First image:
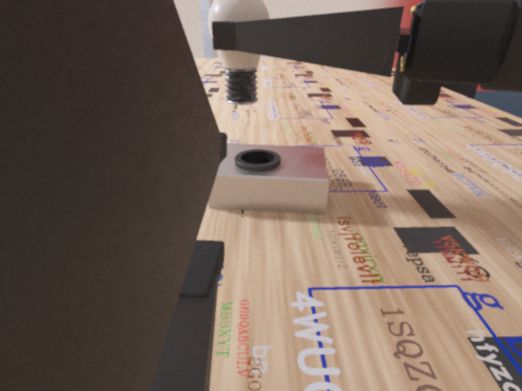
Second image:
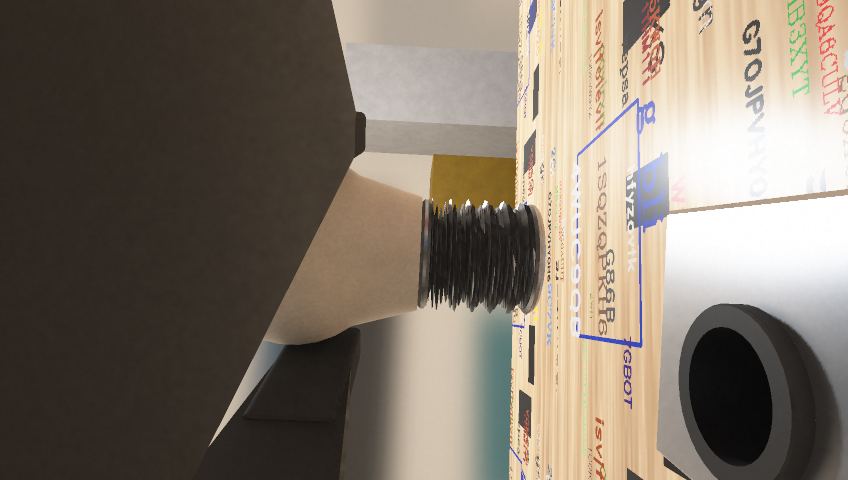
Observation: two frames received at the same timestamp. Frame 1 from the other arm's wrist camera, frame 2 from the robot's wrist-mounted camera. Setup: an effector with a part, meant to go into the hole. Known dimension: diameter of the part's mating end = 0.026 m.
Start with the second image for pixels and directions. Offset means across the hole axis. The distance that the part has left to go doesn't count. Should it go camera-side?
Yes.
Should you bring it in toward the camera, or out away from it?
In toward the camera
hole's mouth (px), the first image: [257, 157]
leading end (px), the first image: [241, 101]
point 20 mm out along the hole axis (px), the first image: [257, 132]
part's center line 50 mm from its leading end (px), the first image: [239, 30]
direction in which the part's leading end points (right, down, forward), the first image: [0.00, 0.87, 0.50]
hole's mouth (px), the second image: [725, 394]
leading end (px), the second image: [532, 258]
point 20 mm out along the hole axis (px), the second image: [626, 389]
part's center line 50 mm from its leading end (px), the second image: [314, 248]
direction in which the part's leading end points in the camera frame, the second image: [1.00, 0.05, 0.02]
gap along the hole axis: 36.4 mm
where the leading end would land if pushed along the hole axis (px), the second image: [688, 266]
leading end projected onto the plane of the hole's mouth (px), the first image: [243, 145]
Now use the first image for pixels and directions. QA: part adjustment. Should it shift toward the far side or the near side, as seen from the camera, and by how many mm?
Near side, 26.9 mm
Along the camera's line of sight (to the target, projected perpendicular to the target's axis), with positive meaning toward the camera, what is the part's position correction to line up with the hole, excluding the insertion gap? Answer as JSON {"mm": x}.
{"mm": 26.9}
